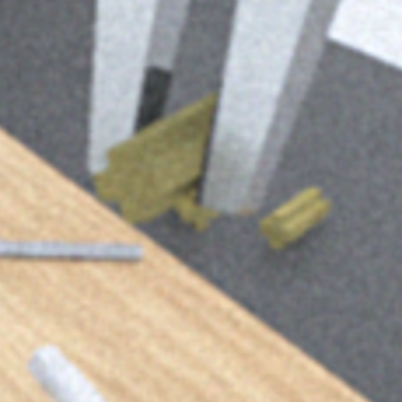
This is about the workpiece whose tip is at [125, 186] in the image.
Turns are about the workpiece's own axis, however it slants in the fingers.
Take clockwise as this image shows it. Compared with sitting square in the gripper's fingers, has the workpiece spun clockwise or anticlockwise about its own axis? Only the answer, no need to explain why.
Anticlockwise
